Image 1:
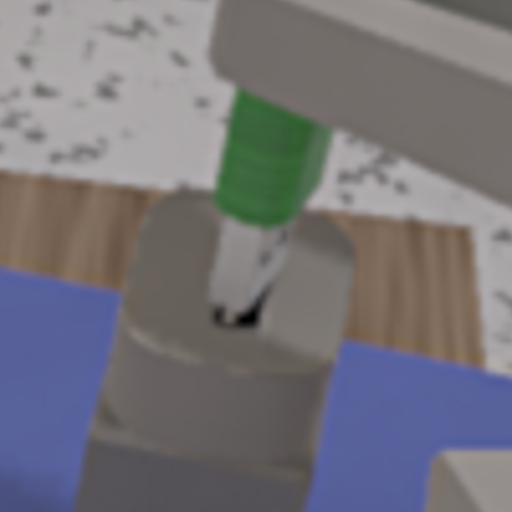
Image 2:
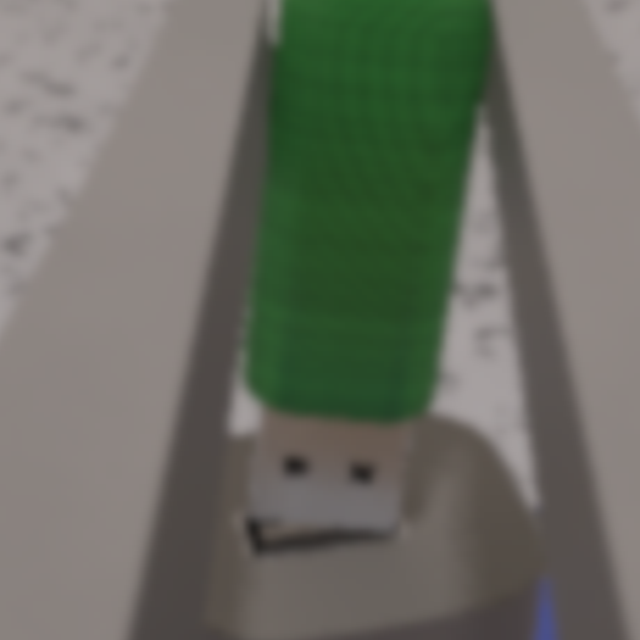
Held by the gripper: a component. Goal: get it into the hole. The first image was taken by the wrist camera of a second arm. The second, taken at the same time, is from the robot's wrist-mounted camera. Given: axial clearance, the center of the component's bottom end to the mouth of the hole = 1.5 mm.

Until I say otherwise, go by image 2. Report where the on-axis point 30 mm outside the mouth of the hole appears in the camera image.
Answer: (333, 205)

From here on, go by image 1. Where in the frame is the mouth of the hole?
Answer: (243, 292)

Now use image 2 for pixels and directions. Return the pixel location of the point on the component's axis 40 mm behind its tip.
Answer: (380, 63)

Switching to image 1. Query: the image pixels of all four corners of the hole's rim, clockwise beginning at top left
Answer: (229, 253), (273, 262), (258, 332), (213, 322)

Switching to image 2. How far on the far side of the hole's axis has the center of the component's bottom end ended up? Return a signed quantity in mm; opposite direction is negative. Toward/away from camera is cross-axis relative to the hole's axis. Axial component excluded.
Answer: 0

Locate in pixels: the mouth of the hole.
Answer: (321, 523)

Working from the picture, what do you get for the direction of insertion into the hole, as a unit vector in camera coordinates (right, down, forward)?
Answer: [-0.04, 0.93, 0.38]

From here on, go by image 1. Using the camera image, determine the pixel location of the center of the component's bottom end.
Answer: (246, 282)

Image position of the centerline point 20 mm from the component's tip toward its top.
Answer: (280, 130)

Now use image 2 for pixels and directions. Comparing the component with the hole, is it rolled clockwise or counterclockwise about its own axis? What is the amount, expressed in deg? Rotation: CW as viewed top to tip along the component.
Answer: clockwise, 15.8 degrees

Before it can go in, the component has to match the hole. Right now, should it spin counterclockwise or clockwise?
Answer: counterclockwise

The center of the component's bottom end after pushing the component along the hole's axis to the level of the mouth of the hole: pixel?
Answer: (321, 523)

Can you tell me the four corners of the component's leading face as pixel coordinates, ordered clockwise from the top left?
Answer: (251, 484), (394, 498), (395, 534), (247, 520)

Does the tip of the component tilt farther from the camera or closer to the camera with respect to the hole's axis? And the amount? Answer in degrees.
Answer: closer, 1.3 degrees

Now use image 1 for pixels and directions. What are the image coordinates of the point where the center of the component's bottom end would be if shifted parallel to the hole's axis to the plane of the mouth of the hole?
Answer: (243, 292)

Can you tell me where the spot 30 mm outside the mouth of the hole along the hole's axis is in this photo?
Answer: (294, 72)

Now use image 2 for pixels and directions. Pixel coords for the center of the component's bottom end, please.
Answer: (322, 509)

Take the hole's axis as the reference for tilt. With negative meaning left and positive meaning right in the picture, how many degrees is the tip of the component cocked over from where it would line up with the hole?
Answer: -4.3°

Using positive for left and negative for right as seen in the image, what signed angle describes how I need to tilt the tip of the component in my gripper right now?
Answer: -4.3°
